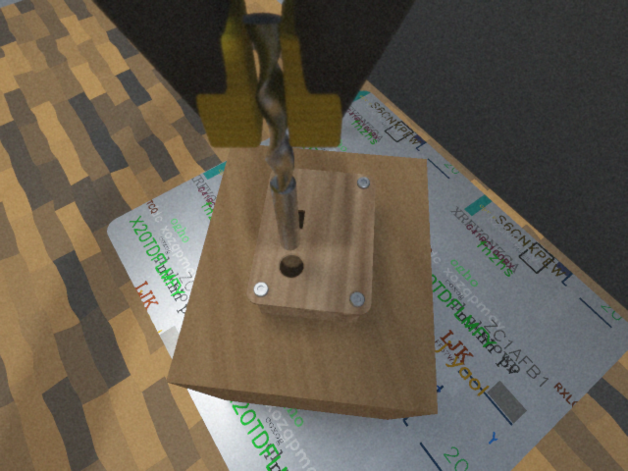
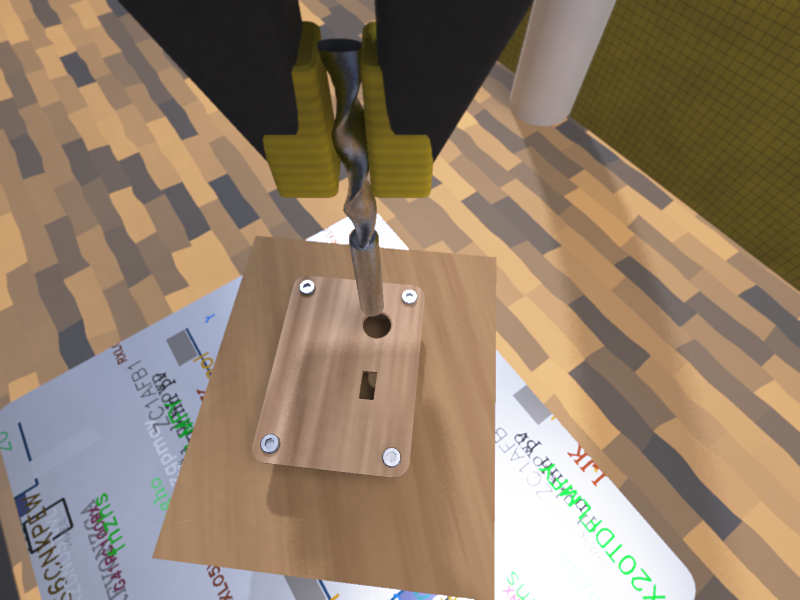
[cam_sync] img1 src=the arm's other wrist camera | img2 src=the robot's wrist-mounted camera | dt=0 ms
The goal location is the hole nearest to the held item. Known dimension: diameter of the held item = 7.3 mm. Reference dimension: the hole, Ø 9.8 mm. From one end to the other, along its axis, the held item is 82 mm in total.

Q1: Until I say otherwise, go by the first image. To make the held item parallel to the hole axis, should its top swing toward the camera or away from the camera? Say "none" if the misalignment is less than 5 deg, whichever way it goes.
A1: none
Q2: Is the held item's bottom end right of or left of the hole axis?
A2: Right
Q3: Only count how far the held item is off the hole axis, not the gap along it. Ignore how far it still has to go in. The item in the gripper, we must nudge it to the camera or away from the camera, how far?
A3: To the camera, 1.7 mm.
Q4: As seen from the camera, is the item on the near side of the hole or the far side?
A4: far
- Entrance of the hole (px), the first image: [291, 265]
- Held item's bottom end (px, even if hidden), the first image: [290, 242]
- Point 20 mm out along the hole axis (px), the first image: [288, 243]
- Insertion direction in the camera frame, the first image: [0.00, 0.46, 0.89]
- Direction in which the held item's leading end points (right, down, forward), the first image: [0.00, 0.46, 0.89]
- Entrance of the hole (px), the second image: [376, 324]
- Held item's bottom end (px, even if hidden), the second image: [372, 306]
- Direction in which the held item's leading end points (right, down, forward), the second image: [0.00, 0.46, 0.89]
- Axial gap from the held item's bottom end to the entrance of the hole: 17.3 mm
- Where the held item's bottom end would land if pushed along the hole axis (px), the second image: [375, 329]
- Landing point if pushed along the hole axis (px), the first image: [292, 261]
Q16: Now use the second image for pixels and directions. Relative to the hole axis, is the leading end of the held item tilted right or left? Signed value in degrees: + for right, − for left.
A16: 0
